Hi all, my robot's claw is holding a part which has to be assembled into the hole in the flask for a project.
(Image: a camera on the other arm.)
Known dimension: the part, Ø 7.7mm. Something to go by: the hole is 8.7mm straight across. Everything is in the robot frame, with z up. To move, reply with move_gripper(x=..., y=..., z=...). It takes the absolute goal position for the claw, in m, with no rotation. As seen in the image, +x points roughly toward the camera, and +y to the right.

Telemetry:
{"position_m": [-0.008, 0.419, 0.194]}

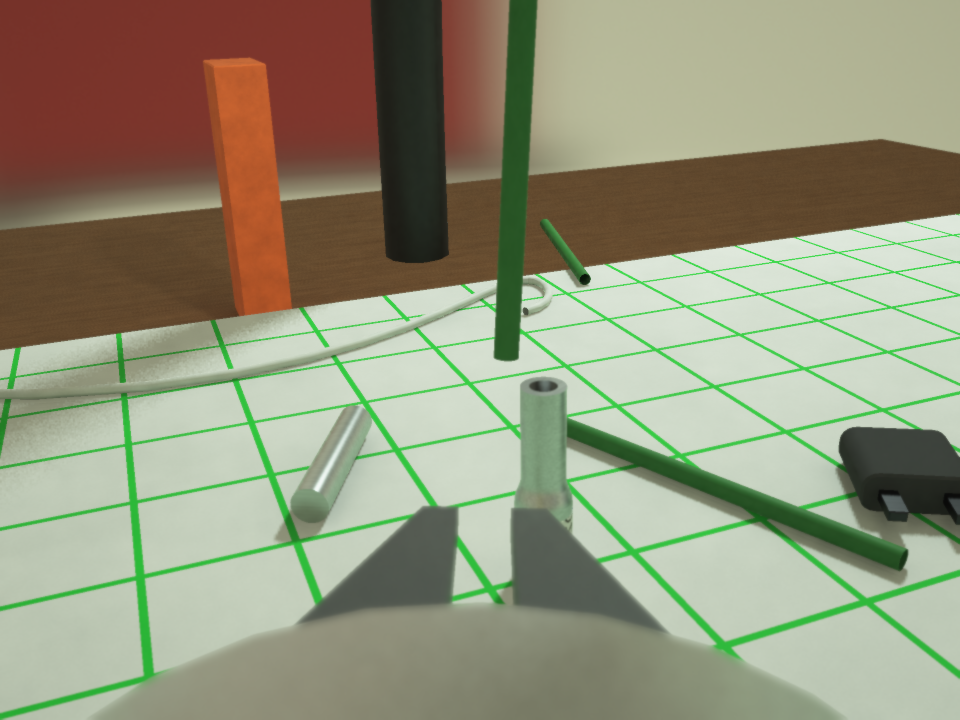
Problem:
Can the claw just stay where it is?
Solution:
move_gripper(x=-0.008, y=0.419, z=0.194)
